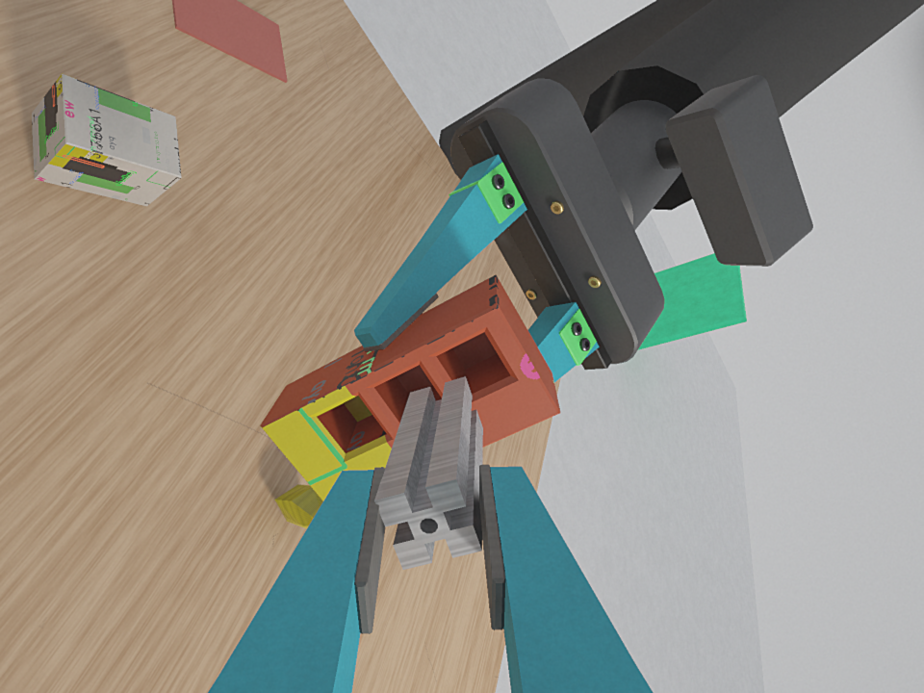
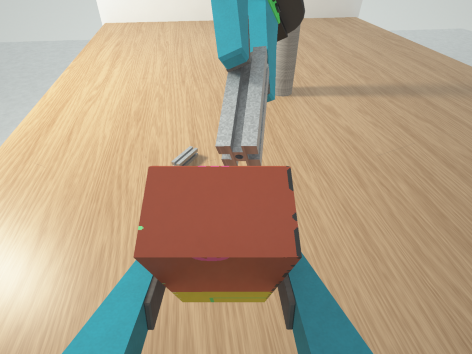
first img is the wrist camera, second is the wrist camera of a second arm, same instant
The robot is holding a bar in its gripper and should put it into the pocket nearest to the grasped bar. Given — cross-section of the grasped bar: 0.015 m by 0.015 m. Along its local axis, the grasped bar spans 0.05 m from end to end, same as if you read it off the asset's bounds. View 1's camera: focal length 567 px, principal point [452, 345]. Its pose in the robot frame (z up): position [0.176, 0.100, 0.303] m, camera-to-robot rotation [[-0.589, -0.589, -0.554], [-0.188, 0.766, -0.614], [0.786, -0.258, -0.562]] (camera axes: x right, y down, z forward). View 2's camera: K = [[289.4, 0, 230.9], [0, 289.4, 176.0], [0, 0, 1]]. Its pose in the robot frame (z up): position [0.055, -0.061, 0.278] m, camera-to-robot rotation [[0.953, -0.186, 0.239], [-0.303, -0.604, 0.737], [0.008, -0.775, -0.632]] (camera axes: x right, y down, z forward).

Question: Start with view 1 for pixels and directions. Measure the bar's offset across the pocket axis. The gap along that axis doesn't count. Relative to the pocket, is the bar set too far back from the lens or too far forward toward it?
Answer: Too far back from the lens, 3.6 mm.

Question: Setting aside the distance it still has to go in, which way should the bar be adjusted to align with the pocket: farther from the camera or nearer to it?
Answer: Nearer

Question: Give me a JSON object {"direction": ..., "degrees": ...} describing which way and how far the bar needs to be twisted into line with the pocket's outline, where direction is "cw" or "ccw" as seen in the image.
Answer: {"direction": "ccw", "degrees": 12}

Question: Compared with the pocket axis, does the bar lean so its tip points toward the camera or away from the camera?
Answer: Away

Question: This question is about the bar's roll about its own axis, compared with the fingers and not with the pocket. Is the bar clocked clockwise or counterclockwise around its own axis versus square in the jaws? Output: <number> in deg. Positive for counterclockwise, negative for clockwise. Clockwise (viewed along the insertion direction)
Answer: 17
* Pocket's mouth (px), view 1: [473, 368]
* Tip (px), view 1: [446, 410]
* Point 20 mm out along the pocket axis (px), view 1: [471, 405]
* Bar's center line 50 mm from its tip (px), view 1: [428, 525]
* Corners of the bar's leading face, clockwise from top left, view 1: [410, 392], [465, 376], [482, 428], [428, 442]
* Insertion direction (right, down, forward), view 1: [0.06, -0.43, 0.90]
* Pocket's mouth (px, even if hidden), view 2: [239, 189]
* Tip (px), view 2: [239, 156]
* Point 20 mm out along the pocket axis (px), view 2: [238, 140]
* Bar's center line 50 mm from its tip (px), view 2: [251, 61]
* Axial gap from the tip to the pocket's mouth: 17.7 mm
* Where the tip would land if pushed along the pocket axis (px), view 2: [240, 199]
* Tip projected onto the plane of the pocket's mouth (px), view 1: [450, 377]

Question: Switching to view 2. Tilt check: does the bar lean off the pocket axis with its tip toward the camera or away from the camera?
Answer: Away

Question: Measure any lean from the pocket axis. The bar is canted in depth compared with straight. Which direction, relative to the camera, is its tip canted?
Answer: Away from the camera
